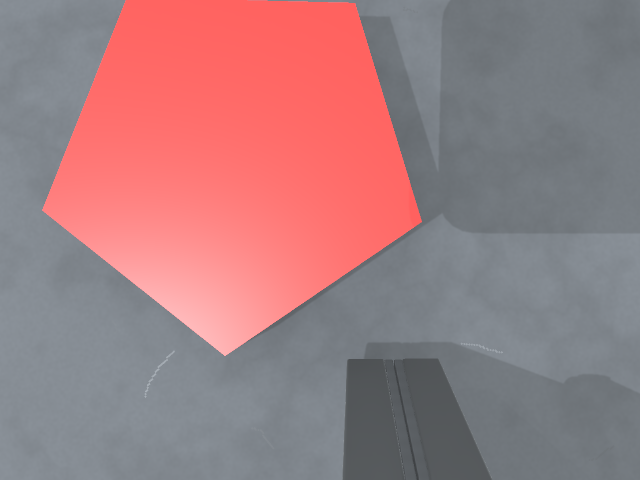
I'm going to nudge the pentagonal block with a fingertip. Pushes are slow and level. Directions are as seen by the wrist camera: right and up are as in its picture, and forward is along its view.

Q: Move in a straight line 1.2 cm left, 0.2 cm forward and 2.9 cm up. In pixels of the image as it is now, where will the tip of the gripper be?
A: [313, 203]

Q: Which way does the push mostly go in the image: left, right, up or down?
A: up

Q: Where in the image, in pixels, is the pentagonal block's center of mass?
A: [240, 164]

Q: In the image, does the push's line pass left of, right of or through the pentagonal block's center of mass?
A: Right of it

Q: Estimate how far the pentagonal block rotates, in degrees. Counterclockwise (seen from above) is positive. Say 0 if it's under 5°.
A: 8
